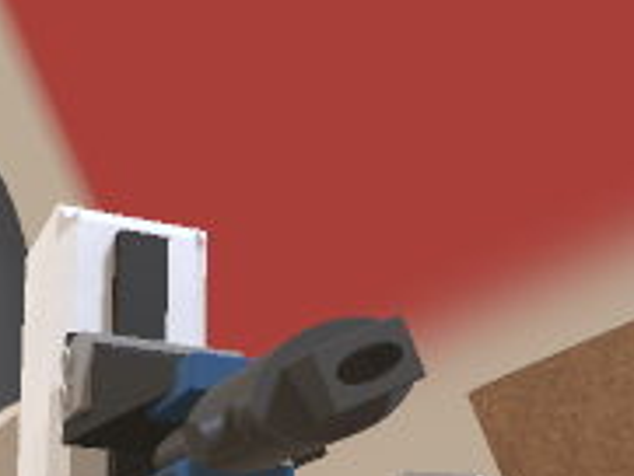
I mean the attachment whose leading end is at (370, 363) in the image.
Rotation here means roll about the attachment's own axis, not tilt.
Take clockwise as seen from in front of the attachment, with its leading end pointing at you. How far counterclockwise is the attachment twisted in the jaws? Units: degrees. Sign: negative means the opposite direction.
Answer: 27
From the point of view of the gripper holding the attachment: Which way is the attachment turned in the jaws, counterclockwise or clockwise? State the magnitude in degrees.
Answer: Clockwise, 27°
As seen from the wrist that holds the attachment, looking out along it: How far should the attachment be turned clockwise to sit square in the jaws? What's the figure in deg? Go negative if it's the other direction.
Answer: -27
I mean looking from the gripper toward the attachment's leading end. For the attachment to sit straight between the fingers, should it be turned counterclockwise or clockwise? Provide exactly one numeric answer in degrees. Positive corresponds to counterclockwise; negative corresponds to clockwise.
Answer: 27
